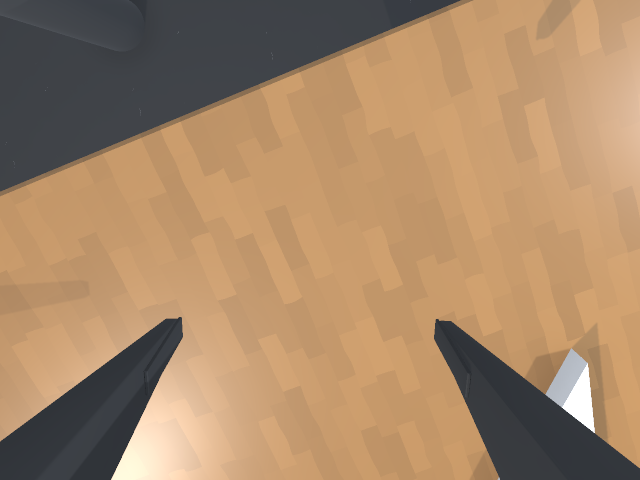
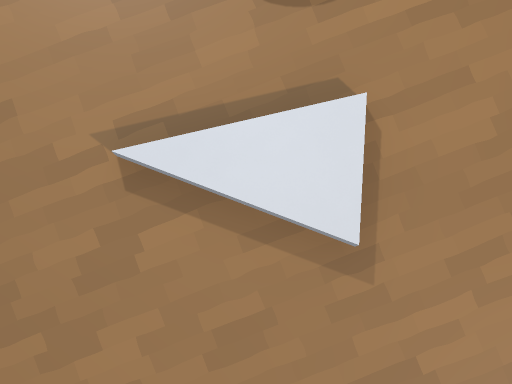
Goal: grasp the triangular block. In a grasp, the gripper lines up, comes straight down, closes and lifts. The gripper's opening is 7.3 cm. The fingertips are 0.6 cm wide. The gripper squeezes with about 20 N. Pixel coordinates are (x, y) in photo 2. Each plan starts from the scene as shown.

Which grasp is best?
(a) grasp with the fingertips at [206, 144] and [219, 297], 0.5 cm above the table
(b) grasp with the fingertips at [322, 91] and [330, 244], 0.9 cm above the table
(b)
